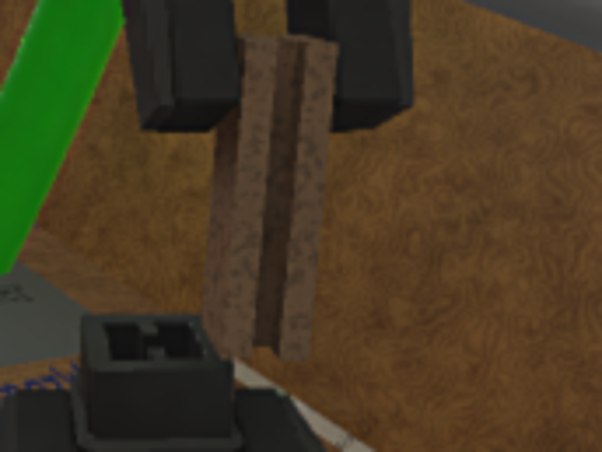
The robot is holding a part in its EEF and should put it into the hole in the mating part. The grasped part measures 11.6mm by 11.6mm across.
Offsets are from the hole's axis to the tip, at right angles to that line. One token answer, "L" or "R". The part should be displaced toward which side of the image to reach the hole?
L

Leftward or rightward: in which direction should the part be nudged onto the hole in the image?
Leftward

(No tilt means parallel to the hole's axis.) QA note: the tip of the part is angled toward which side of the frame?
Left

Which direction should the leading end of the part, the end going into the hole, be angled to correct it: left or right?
right

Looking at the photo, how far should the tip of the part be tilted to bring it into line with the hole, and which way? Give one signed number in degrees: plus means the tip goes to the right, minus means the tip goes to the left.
2°

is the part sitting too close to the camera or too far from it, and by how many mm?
too close to the camera, 3.9 mm

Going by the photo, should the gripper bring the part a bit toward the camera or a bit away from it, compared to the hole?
A bit away from the camera, 3.9 mm.

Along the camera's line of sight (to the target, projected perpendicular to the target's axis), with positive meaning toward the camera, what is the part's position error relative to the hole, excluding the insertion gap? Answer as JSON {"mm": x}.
{"mm": 3.9}
